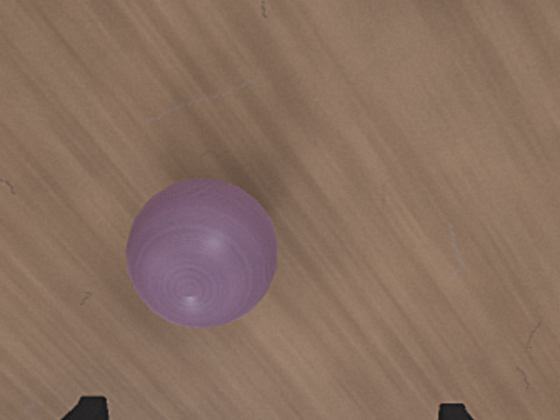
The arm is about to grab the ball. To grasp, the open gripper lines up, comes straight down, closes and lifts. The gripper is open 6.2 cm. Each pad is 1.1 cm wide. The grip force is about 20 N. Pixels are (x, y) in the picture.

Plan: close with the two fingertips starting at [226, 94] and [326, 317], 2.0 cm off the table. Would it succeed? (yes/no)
no
